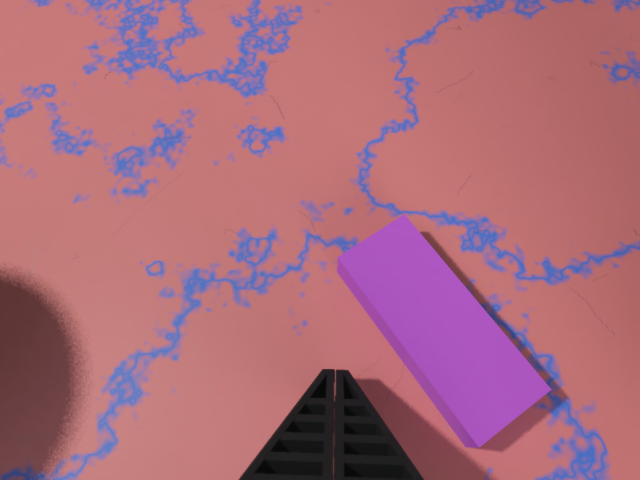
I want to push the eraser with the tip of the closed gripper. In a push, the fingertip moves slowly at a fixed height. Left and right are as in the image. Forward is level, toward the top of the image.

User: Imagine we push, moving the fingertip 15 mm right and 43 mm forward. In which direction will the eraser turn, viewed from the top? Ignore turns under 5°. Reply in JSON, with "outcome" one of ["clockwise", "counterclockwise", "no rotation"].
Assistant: {"outcome": "clockwise"}

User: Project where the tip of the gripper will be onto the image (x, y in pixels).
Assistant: (382, 241)

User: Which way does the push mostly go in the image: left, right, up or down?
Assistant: up

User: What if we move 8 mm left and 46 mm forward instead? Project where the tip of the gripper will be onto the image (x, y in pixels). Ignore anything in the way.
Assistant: (308, 233)

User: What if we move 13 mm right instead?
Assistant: (384, 390)
